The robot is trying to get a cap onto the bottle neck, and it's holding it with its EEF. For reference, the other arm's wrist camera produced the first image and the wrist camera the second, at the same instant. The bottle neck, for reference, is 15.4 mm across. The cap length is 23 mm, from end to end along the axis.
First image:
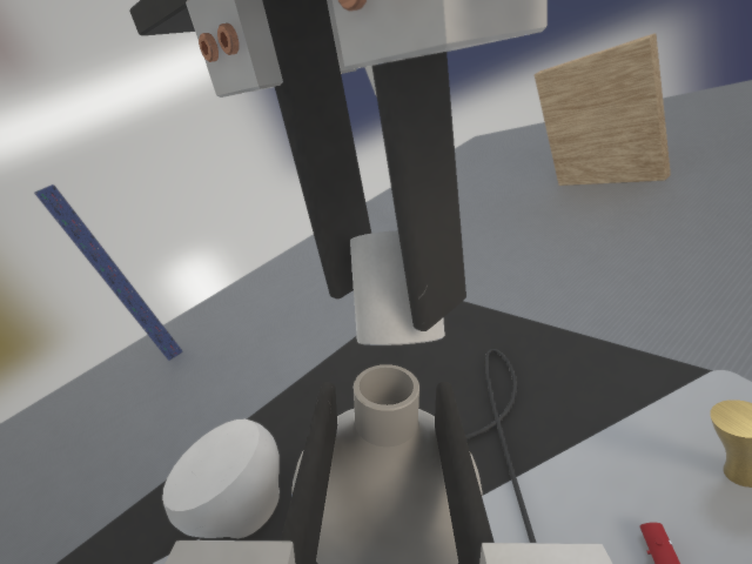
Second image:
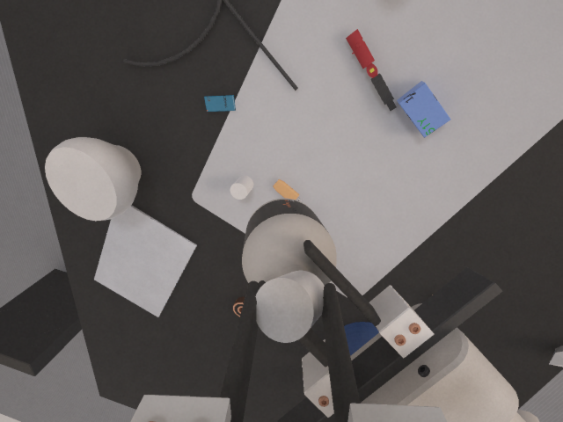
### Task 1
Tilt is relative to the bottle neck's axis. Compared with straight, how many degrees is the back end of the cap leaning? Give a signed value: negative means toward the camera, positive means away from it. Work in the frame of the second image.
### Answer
-24°
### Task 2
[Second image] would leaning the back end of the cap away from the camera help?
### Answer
yes
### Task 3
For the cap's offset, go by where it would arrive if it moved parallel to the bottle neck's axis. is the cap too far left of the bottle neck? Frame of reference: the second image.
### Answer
no
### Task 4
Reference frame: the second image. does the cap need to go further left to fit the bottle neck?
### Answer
yes
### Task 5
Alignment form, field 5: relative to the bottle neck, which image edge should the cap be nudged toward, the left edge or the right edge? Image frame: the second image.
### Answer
Left edge
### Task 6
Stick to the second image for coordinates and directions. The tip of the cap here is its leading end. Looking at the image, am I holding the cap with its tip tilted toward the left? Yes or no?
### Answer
No
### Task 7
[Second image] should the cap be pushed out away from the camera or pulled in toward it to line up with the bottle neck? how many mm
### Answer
pushed out away from the camera, 4.2 mm
